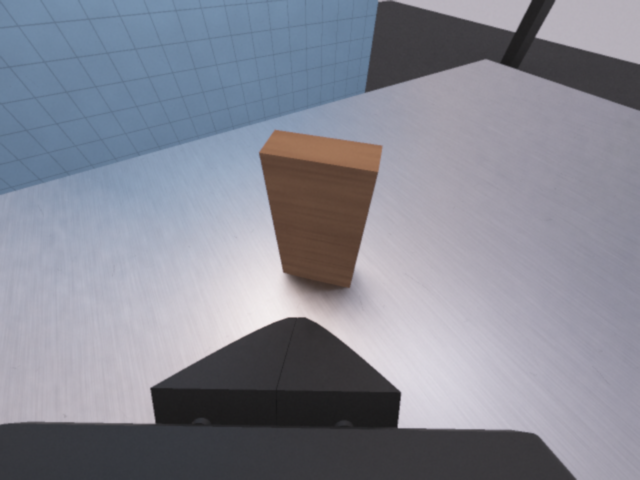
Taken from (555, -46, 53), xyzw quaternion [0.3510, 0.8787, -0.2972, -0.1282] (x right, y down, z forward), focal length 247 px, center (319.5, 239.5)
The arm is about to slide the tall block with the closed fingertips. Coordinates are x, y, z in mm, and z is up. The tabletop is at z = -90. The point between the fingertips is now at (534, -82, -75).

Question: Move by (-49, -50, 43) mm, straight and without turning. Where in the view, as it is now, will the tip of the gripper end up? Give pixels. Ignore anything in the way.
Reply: (301, 174)

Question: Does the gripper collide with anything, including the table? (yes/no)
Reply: yes
